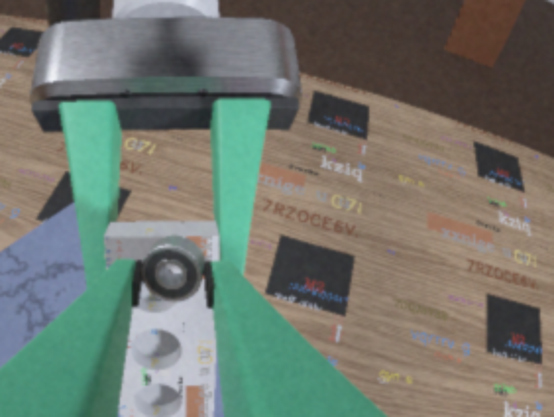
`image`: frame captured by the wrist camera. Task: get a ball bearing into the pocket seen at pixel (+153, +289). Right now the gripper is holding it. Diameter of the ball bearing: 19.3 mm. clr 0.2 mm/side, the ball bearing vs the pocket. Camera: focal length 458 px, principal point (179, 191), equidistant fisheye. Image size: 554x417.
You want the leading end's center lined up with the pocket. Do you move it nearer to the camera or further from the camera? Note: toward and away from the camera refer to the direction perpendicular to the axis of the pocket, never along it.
Further

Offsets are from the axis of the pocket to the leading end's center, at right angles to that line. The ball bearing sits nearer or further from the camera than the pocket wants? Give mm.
Nearer, 15.3 mm.

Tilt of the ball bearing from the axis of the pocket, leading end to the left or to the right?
Right

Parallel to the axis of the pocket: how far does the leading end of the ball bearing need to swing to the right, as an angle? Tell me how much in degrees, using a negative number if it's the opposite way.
-11

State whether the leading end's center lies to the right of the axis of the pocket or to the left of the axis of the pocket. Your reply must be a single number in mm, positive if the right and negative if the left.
7.1

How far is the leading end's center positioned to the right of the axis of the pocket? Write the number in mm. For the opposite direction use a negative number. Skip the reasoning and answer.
7.1

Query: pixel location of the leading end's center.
(176, 263)

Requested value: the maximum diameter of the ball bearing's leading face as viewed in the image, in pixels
59

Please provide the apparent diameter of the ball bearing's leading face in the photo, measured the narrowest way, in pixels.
53

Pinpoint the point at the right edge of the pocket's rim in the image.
(181, 291)

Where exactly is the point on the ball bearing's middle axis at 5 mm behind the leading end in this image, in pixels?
(173, 269)

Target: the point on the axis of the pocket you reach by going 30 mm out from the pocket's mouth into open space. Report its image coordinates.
(149, 334)

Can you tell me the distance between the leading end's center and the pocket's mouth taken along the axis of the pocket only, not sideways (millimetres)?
10.2

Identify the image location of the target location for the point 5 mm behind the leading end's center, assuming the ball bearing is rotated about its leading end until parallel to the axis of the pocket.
(176, 269)

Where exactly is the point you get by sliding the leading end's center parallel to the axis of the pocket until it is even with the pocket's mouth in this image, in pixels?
(176, 251)

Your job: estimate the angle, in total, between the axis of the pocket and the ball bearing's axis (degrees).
11
